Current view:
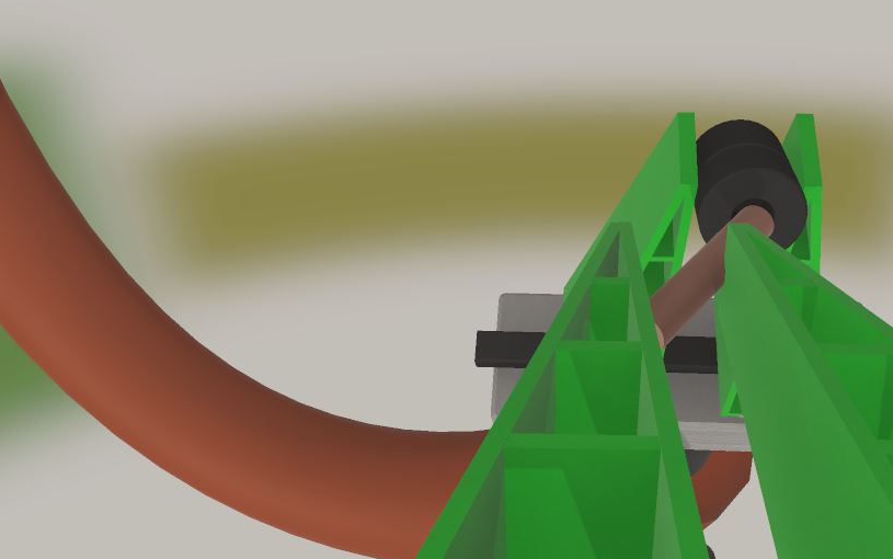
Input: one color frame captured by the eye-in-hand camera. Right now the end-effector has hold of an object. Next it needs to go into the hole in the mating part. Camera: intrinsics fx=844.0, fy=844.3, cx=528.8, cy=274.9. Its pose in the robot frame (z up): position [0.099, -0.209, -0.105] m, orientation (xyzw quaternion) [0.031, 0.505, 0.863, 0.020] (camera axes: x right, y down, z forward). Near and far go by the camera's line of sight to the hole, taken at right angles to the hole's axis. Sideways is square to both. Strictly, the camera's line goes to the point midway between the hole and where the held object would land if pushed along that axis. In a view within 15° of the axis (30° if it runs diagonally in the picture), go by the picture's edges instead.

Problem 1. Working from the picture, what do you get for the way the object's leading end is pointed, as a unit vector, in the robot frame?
[-0.54, 0.84, -0.05]

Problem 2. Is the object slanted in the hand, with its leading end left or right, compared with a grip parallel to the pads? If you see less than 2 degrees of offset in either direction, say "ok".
right

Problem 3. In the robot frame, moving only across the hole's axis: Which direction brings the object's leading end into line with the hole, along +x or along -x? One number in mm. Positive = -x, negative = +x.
0.0

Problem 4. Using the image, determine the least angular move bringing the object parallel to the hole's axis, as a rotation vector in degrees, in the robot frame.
[0, -2, -32]

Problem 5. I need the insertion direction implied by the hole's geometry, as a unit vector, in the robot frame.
[0.00, 1.00, -0.05]

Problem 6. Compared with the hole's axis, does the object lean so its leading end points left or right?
right

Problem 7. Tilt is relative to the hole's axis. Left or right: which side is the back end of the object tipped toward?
Left
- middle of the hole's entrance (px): (752, 217)
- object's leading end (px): (755, 222)
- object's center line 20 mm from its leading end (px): (705, 273)
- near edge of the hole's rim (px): (746, 199)
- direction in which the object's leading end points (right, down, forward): [0.59, -0.45, 0.67]
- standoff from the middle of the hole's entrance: 3.0 mm
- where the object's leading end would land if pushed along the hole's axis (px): (753, 215)
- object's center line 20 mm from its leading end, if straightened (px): (776, 283)
